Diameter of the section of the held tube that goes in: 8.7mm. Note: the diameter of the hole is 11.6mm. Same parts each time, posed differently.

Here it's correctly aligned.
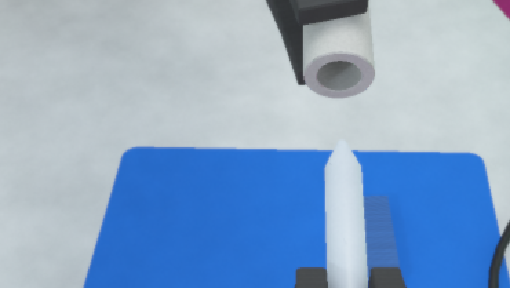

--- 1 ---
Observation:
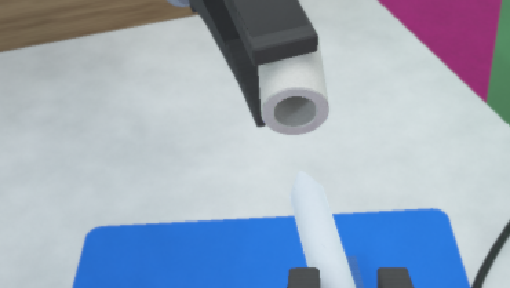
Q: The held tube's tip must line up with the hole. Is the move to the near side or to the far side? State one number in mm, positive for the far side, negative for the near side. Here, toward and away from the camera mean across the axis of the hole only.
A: -1.7

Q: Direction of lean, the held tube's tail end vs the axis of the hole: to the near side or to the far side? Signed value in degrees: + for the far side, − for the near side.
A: -9

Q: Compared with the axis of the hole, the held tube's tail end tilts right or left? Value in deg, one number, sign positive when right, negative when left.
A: 7

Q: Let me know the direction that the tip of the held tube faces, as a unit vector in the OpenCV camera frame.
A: [-0.21, -0.59, 0.78]

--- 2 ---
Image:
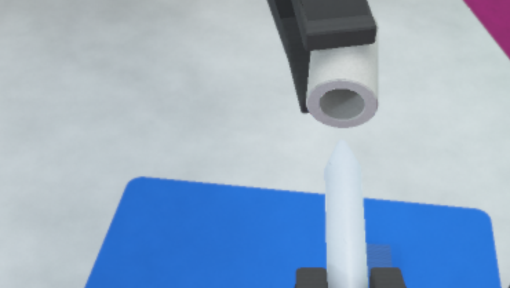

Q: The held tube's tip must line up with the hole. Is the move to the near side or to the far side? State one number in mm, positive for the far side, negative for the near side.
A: 1.8

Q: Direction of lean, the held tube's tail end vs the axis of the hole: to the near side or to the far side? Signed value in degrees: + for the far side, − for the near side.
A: 4

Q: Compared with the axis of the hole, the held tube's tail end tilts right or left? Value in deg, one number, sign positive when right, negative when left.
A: 4

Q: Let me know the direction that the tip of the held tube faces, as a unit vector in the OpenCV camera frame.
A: [-0.01, -0.79, 0.61]

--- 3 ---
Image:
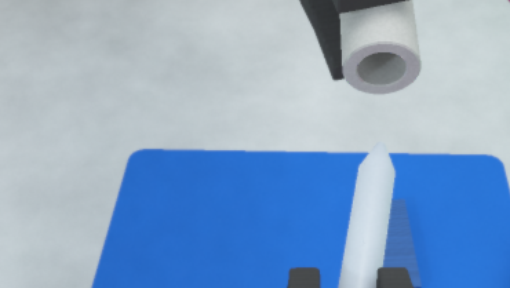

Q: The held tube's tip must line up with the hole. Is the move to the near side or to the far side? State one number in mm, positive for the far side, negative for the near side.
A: -14.6

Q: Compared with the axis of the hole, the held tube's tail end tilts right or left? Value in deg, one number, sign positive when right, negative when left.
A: -11

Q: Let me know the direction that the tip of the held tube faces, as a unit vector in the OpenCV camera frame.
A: [0.17, -0.78, 0.60]

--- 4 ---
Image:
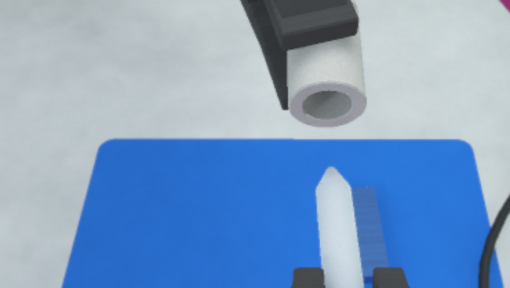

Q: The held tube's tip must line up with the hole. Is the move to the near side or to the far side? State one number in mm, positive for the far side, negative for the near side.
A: -19.6

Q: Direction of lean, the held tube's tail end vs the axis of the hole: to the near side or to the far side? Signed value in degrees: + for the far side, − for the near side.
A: -17

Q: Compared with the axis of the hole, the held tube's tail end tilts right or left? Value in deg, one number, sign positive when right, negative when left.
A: 2

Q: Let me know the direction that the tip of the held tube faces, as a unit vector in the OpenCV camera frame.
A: [-0.06, -0.61, 0.79]

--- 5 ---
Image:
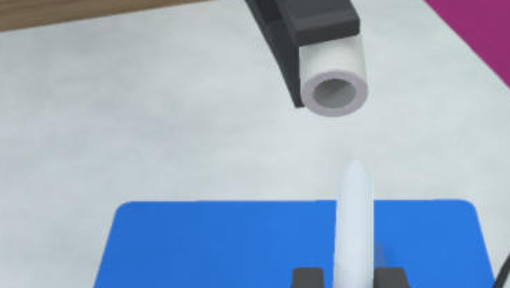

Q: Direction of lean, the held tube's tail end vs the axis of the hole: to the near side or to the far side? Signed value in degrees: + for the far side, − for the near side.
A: -6

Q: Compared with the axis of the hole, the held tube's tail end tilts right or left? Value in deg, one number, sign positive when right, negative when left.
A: -5

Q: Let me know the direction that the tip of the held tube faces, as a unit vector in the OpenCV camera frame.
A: [0.06, -0.66, 0.75]
